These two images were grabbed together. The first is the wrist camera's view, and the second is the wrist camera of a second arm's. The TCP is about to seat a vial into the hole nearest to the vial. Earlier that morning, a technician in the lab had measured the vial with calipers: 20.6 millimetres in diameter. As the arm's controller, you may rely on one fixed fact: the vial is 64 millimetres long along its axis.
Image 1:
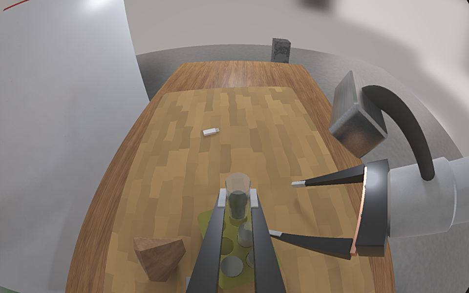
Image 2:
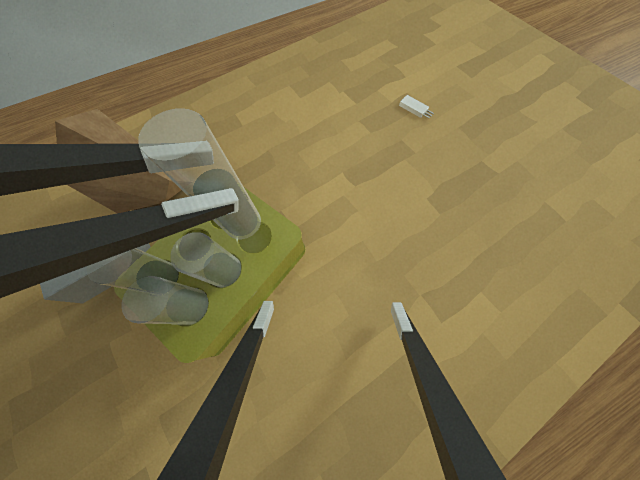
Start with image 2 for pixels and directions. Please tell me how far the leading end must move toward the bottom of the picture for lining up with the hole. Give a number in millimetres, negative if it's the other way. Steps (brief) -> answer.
Leading end at (243, 222), hole at (254, 237)
Gap along the axis ≈ 21.1 mm
Pushed straight in, it lands at (254, 236)
Its miss has a component of 0.3 px toward the top of the picture
Scale that way ≈ 1.45 px/mm
Offset = 0.3 / 1.45 = 0.2 mm
Answer: 0.2
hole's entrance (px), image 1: (238, 218)
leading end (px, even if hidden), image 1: (238, 212)
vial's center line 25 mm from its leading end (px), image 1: (238, 203)
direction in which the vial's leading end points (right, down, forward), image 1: [0.03, 0.69, 0.72]
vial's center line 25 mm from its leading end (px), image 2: (225, 199)
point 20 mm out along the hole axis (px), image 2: (243, 224)
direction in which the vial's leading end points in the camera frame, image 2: [0.02, 0.36, 0.93]
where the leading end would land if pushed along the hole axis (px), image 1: (238, 218)
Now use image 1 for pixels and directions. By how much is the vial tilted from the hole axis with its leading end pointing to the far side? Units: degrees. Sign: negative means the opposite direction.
0
